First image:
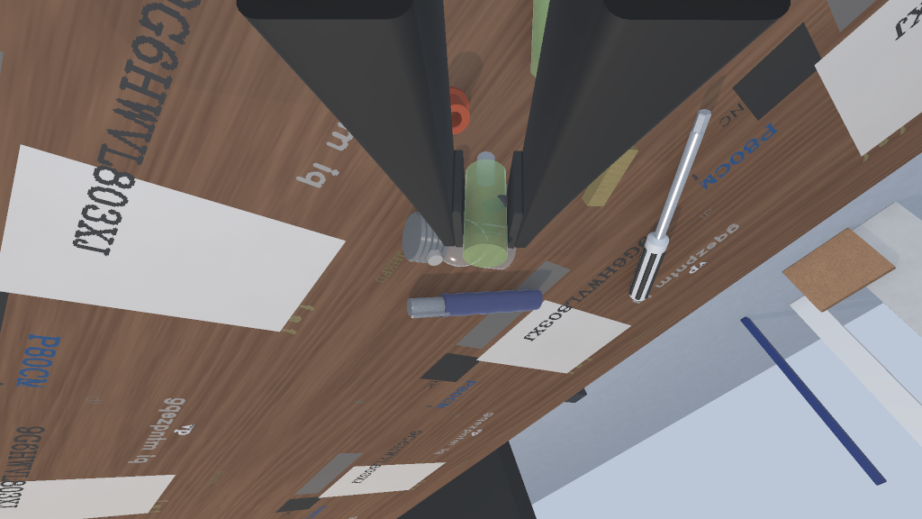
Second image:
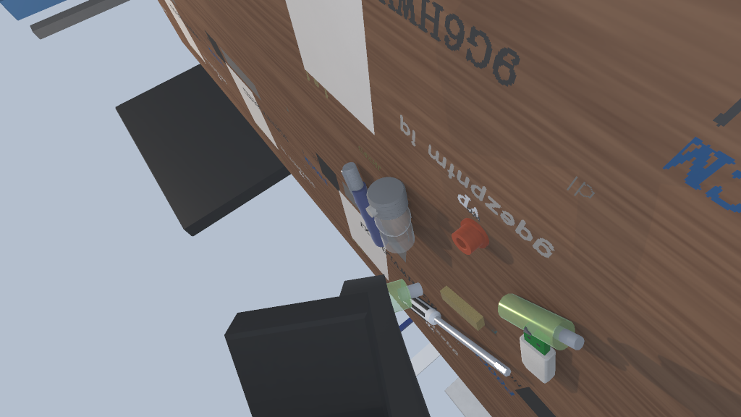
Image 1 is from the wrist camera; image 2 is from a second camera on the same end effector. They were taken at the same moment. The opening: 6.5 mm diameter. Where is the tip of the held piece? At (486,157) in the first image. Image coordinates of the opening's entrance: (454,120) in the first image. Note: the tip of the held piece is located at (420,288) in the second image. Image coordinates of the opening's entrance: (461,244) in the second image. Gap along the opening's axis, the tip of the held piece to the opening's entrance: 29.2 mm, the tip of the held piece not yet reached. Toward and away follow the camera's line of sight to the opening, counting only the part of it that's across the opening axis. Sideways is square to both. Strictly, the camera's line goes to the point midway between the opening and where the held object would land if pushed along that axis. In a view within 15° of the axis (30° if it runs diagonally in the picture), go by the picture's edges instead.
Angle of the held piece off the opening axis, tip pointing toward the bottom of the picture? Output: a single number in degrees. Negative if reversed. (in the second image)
20

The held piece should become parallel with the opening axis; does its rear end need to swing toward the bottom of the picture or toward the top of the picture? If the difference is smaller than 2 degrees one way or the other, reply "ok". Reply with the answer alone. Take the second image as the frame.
down

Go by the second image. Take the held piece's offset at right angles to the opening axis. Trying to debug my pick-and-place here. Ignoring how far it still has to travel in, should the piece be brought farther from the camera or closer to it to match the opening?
Farther

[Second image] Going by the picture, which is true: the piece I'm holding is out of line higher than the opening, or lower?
lower

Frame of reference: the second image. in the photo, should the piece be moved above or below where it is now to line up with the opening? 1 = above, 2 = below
1
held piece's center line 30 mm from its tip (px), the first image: (485,232)
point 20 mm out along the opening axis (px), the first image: (469,150)
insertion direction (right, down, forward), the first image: [-0.28, -0.73, 0.63]
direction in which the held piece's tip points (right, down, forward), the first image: [0.03, -0.85, 0.52]
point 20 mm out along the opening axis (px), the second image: (429,269)
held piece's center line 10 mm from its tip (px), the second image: (399,295)
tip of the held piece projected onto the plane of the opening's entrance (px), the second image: (467,250)
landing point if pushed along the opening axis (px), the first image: (460,111)

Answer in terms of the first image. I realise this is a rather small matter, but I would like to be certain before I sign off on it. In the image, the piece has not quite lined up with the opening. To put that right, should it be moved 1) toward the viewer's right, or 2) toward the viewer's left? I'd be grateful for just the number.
2

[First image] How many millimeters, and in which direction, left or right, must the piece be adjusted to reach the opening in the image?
3.7 mm, left
